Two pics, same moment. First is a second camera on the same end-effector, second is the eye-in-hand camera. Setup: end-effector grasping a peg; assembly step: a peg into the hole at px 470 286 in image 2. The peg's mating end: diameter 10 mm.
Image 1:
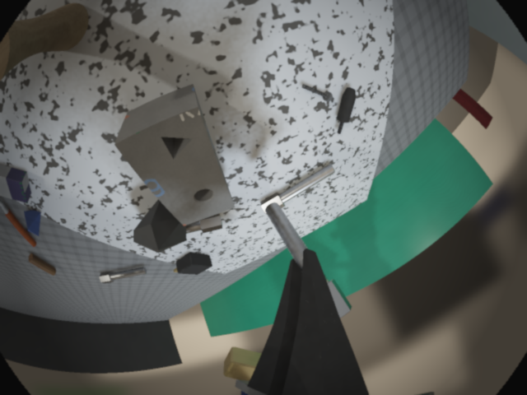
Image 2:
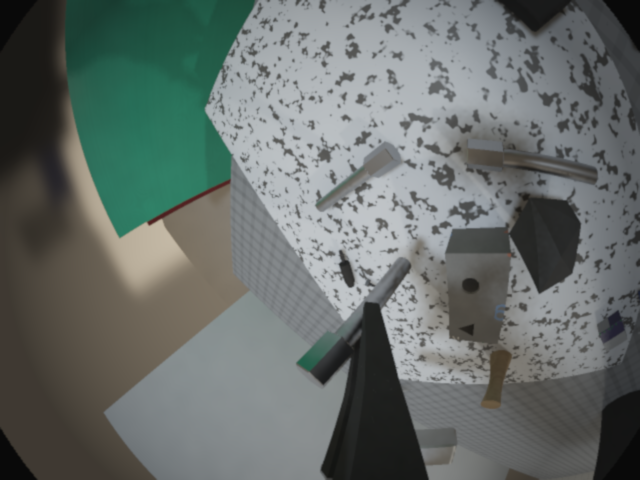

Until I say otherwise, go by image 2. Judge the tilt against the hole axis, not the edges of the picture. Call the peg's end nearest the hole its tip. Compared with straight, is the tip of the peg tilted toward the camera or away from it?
The tip is tilted 3.7° toward the camera.
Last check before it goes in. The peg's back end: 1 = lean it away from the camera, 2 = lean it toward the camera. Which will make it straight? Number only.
2
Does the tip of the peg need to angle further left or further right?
Further left
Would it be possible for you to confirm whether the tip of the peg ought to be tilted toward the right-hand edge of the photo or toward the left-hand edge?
It ought to be tilted toward the left-hand edge.
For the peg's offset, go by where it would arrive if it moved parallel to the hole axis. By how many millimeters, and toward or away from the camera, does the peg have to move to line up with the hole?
6.9 mm away from the camera.
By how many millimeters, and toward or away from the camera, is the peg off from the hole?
6.9 mm toward the camera.
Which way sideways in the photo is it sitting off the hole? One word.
left
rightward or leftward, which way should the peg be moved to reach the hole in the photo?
rightward
